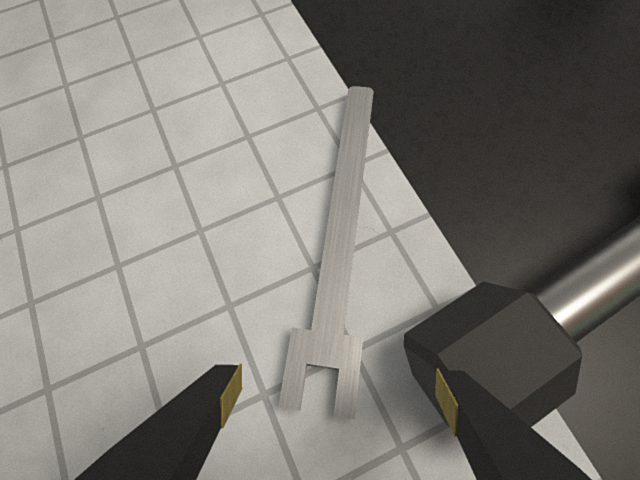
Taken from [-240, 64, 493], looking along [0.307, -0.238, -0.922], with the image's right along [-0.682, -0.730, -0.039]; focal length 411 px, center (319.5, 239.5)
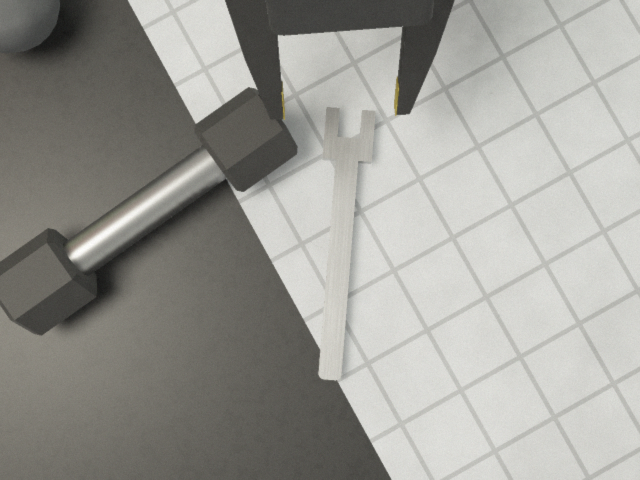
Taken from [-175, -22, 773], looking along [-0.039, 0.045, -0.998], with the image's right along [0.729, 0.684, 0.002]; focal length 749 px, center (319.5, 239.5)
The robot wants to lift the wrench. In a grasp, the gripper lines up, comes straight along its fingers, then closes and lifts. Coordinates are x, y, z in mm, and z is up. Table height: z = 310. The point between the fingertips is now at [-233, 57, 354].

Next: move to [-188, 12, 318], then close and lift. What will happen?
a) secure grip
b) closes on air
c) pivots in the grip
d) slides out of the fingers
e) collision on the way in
a

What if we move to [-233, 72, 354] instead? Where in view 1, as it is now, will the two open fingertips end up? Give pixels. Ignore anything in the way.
[205, 410] and [403, 416]

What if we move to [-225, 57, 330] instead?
[242, 366] and [405, 370]
